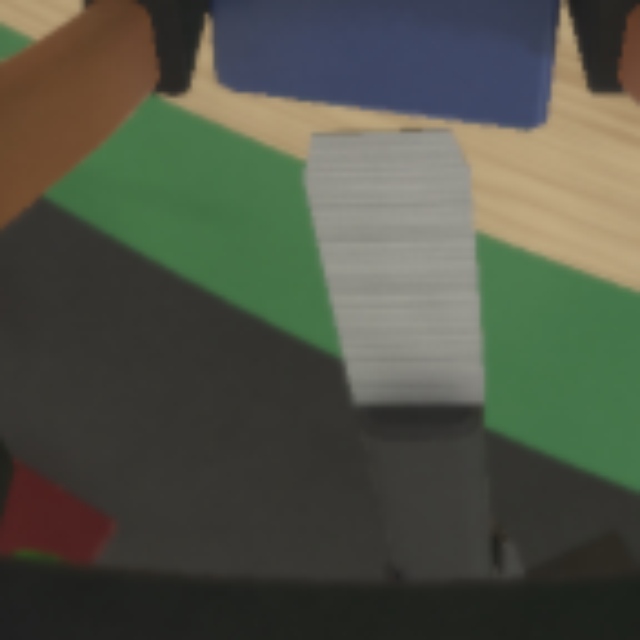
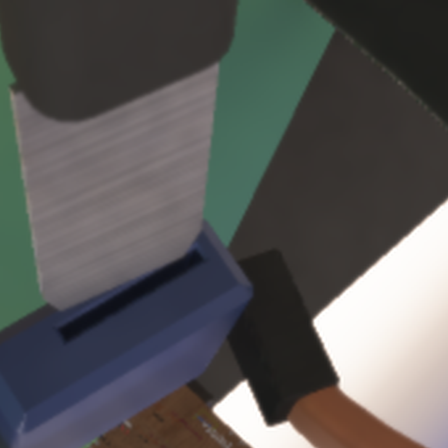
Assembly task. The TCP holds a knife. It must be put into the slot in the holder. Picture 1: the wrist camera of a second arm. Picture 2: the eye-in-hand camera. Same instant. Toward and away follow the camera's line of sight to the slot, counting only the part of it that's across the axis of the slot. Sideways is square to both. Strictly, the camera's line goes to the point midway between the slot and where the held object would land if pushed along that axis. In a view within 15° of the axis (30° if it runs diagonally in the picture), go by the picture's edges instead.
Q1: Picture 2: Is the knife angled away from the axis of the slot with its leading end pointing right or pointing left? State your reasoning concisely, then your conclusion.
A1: Leading end at (121, 281)
50 mm back along its center line: (119, 121)
If it were straight, that would be at (180, 131)
The difference has a component of 60.3 px left
At about 9.08 px/mm, that's 60.3 / 9.08 = 6.6 mm
Its rear end leans asin(6.6 / 50) = 8° that way, so its leading end points right
Final answer: right

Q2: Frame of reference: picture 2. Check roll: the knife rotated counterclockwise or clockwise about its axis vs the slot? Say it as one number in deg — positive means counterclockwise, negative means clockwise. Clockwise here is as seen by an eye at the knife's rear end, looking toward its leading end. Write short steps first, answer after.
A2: Across its leading end, its midline runs from (61, 308) to (181, 255)
Matched to the slot, that would run from (65, 316) to (176, 247)
So it's rolled about 8° clockwise
Final answer: -8

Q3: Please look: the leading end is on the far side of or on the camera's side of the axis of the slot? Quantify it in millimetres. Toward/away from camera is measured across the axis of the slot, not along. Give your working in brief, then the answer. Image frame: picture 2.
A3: Picture 2: leading end at (121, 281), slot at (132, 292)
Picture 1: leading end at (380, 131), slot at (357, 76)
Let g be the gap along the axis, d the offset away from picture 2's camera, and s the offset to the right in picture 2
s ≈ -2.0 mm
In picture 2 it looks 0.8 mm out along the axis: 0.35 g + 0.94 d + 0.01 s = 0.8
In picture 1 it looks 7.5 mm out along the axis: 0.82 g - 0.43 d + 0.38 s = 7.5
Solving: g = 8.8 mm, d = -2.4 mm
Final answer: camera's side, 2.4 mm

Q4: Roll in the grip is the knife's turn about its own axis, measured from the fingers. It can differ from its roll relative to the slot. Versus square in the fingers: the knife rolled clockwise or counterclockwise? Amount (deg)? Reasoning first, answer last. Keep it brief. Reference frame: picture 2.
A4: Across its leading end, its midline runs from (61, 308) to (181, 255)
Square in the fingers, that would run from (55, 282) to (187, 280)
So it's rolled about 25° counterclockwise
Final answer: counterclockwise, 25°
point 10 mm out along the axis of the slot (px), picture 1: (357, 135)
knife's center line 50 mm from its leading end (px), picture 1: (411, 347)
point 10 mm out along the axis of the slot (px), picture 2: (142, 269)
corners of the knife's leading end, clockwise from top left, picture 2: (60, 306), (180, 253), (182, 257), (62, 310)
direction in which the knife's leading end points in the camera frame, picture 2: [0.00, 0.34, 0.94]
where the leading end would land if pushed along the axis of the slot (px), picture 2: (113, 302)
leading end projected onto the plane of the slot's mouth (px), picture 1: (381, 78)
